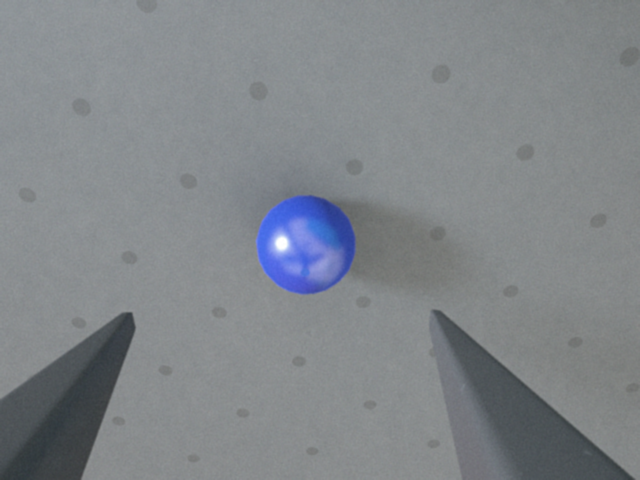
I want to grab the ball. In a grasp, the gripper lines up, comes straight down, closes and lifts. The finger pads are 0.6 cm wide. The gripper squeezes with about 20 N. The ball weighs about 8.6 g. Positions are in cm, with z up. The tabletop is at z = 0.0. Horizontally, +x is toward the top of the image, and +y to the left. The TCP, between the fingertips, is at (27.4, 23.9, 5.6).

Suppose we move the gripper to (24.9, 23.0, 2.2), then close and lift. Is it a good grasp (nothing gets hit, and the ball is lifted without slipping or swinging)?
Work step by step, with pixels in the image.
Open fingertips: (209, 315) and (432, 314)
Their height above the table: 2.2 cm
Way in: clear.
Between the pads: nothing. They close 0.6 cm to the side of it.
Answer: No.

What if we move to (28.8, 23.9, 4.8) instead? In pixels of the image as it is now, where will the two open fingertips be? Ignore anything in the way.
(133, 252) and (429, 250)

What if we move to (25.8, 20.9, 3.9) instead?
(269, 328) and (521, 326)
